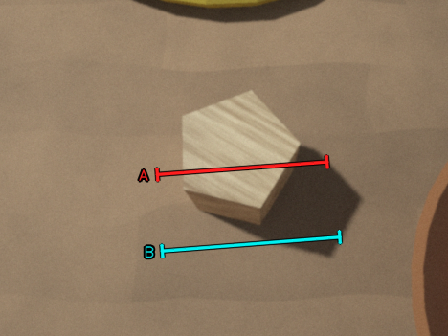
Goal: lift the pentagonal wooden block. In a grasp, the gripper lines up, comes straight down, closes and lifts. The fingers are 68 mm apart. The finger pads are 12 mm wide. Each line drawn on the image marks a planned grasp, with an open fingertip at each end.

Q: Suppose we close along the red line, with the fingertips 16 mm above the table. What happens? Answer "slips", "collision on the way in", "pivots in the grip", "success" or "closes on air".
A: success
